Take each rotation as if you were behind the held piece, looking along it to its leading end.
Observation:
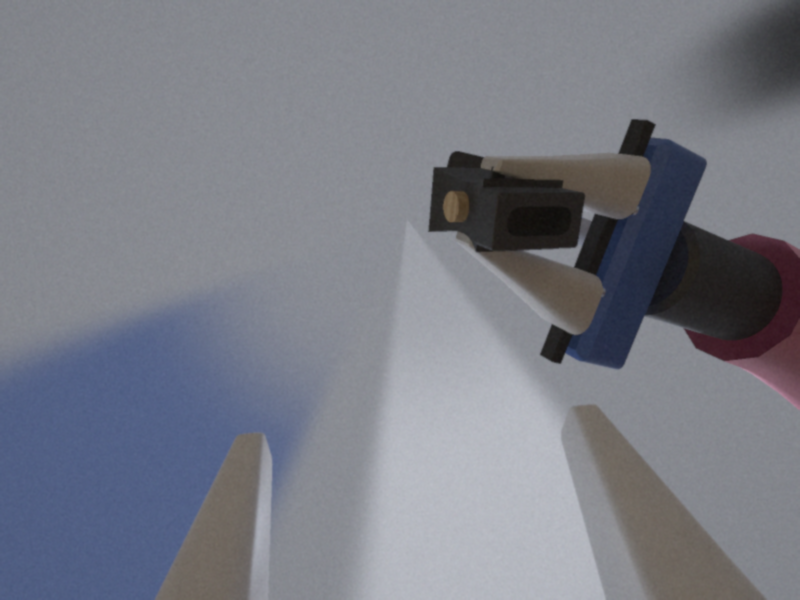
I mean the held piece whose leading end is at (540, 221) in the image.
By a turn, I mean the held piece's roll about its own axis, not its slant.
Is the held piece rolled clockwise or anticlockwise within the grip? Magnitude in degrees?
Clockwise, 17 deg
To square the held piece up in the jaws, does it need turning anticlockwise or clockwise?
Anticlockwise
